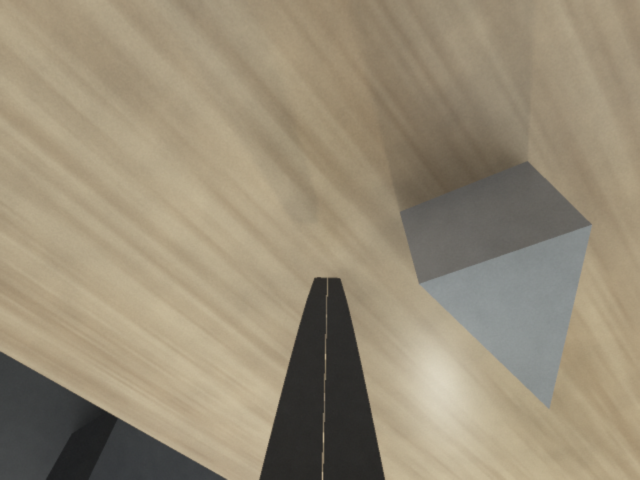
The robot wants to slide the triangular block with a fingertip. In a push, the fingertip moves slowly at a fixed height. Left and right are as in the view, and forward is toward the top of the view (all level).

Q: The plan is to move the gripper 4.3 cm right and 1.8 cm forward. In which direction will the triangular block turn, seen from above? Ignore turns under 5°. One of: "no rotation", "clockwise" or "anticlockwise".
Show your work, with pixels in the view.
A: The push goes from [327, 284] to [455, 246].
In the view, it goes mostly right.
The center of mass is at [497, 274]. Projected to the push's height, it's at [490, 262].
The push's line passes above the center of mass.
Pushing right, above the center of mass, turns it clockwise.
Answer: clockwise

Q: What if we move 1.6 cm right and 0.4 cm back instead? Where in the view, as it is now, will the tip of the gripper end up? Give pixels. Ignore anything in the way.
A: [371, 293]
